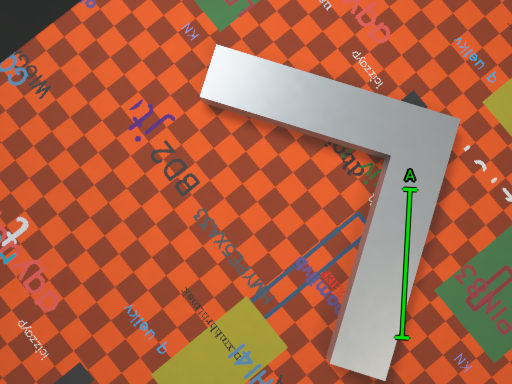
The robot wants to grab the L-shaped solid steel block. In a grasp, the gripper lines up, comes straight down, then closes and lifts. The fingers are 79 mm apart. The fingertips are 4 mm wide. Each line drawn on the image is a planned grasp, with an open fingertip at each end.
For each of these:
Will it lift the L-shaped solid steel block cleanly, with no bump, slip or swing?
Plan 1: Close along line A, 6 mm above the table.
No
